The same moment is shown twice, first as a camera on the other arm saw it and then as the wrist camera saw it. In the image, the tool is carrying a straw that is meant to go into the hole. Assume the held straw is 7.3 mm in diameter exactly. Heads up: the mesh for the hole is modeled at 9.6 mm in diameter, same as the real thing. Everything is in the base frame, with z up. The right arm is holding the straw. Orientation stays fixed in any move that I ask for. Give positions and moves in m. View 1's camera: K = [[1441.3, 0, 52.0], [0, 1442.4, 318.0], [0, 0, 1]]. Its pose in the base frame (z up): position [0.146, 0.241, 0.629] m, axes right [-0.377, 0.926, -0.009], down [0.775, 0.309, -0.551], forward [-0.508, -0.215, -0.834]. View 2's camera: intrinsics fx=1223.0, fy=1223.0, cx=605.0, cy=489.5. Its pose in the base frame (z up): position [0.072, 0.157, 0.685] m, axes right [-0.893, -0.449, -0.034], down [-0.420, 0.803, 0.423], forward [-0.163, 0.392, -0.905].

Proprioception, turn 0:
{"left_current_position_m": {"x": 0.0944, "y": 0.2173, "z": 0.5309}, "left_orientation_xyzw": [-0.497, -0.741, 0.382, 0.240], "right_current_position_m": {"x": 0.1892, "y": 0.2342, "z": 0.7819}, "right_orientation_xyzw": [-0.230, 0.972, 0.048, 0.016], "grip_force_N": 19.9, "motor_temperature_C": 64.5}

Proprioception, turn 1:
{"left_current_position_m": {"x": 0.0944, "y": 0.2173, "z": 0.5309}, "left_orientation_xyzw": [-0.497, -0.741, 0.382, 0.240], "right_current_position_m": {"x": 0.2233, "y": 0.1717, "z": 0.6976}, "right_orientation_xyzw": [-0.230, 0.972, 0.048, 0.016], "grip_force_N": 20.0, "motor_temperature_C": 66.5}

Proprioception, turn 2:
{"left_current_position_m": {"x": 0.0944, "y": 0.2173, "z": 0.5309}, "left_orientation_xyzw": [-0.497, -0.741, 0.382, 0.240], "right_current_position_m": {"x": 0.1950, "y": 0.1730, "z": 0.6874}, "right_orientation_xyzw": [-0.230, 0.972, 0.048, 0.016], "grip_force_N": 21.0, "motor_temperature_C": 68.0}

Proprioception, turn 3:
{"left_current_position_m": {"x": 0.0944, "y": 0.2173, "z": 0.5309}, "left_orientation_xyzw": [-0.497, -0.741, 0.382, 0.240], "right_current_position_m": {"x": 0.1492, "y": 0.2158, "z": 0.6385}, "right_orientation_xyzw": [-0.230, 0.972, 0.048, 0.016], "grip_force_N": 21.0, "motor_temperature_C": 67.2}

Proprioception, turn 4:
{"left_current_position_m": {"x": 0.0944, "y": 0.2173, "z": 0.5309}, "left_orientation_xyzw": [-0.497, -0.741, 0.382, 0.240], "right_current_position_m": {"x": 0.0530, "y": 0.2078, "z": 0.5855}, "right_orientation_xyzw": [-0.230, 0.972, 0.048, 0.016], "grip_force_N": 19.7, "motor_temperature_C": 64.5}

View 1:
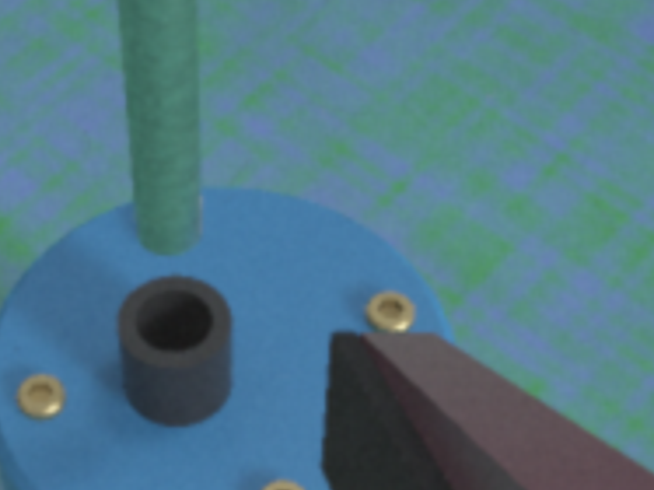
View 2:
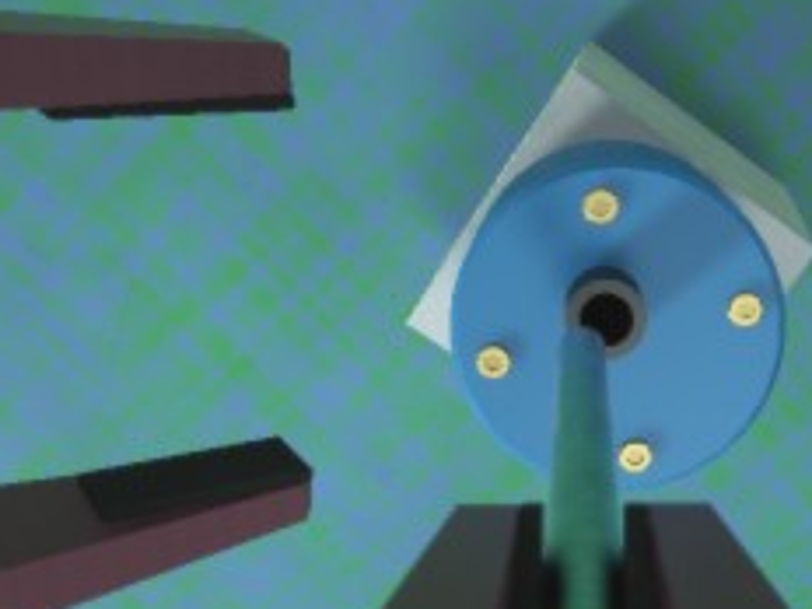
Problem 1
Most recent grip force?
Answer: 19.7 N
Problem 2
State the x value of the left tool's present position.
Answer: 0.0944 m
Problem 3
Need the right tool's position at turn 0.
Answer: {"x": 0.1892, "y": 0.2342, "z": 0.7819}
